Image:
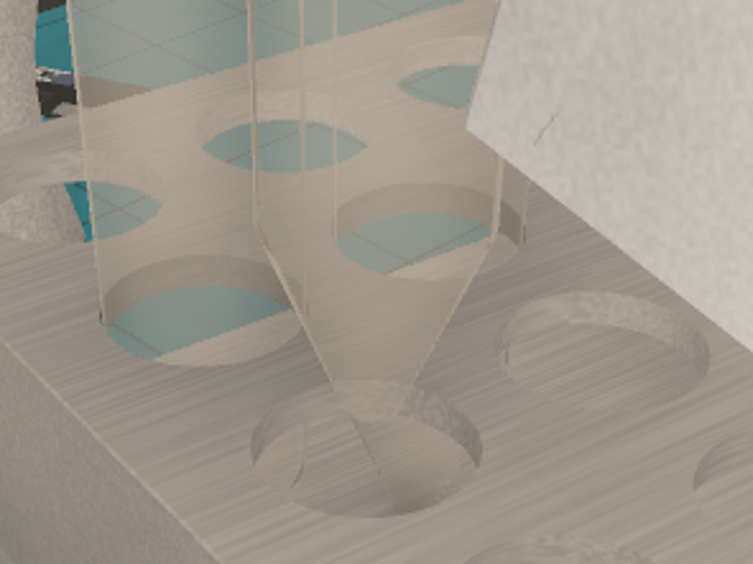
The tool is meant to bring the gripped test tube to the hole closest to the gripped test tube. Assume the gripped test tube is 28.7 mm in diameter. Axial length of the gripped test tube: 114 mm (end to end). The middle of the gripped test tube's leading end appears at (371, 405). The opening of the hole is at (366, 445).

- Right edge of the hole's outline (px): (482, 447)
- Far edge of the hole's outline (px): (367, 379)
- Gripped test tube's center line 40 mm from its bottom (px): (379, 102)
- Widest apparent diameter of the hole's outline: 231 px
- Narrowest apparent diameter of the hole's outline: 138 px
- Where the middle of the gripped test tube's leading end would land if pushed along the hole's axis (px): (371, 408)
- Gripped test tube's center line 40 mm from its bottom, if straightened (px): (379, 102)
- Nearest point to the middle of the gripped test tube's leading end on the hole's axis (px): (366, 442)

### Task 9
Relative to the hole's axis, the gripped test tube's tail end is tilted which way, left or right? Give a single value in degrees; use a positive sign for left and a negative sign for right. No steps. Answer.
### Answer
0

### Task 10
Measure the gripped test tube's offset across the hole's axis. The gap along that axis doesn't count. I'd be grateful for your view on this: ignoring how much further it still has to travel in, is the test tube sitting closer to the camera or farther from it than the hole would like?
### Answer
farther

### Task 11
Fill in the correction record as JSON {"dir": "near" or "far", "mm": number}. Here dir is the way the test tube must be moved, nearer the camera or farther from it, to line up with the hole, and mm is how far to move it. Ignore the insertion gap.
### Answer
{"dir": "near", "mm": 8.2}
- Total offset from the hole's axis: 8.2 mm
